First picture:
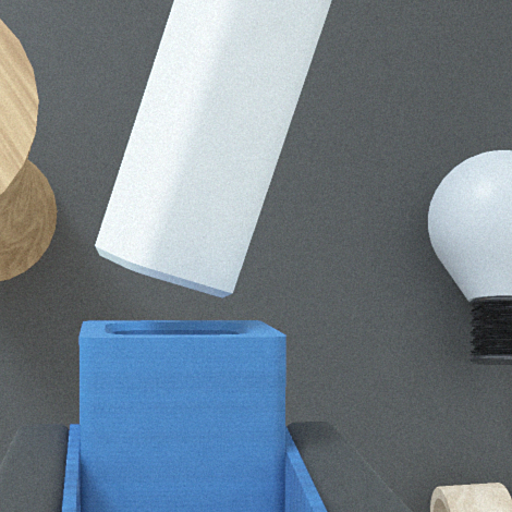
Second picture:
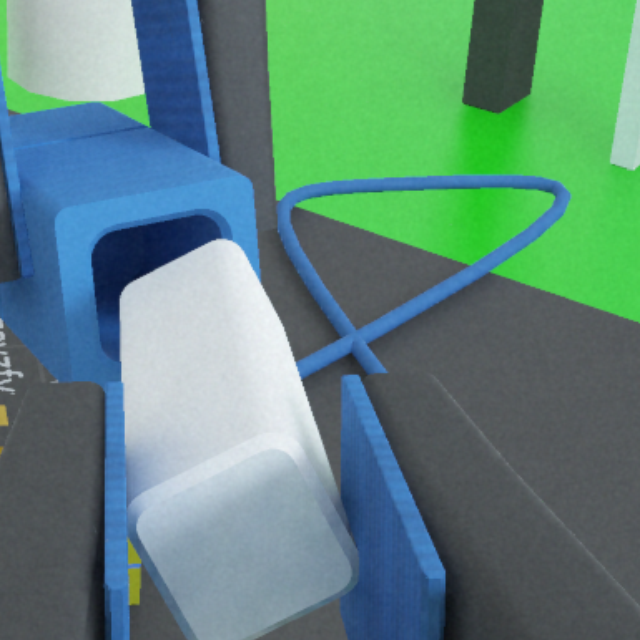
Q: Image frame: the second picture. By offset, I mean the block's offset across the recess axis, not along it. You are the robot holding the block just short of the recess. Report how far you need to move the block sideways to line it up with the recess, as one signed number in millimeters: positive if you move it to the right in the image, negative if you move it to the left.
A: -2.3 mm
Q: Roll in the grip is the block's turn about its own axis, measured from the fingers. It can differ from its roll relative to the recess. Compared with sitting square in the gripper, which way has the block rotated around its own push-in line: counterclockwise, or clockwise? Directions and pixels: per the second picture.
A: It has rotated counterclockwise, by 27 degrees.
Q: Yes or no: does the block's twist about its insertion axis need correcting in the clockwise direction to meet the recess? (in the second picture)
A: Yes
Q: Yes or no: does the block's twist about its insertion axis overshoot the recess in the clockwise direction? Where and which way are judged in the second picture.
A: No
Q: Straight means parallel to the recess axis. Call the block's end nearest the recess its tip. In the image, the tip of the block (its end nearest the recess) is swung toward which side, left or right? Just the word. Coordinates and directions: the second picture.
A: right
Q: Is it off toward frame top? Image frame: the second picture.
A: No
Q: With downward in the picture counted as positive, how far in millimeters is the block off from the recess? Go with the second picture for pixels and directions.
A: +1.6 mm
